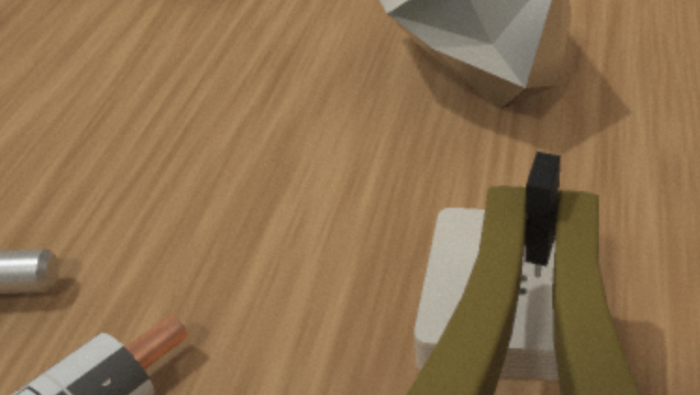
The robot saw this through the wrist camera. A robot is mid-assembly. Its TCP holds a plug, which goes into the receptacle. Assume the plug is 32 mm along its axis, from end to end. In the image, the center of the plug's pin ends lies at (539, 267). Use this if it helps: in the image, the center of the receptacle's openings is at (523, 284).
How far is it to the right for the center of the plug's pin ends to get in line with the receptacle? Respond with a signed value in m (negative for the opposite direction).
-0.0031
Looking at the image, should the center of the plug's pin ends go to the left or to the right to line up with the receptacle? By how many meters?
0.0031 m left
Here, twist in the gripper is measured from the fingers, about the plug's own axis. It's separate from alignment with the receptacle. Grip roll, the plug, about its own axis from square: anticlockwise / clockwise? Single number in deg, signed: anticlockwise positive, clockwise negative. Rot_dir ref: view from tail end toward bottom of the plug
-10
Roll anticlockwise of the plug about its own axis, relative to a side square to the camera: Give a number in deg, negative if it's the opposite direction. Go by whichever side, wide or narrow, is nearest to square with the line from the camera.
-12
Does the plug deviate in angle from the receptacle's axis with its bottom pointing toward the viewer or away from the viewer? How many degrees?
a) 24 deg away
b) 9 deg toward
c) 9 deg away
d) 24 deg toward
c
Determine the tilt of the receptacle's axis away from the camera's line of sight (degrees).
41
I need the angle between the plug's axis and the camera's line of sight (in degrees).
33
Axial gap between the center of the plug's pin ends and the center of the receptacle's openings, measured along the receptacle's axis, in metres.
0.0054 m
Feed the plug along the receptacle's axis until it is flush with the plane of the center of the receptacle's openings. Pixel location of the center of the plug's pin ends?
(538, 285)
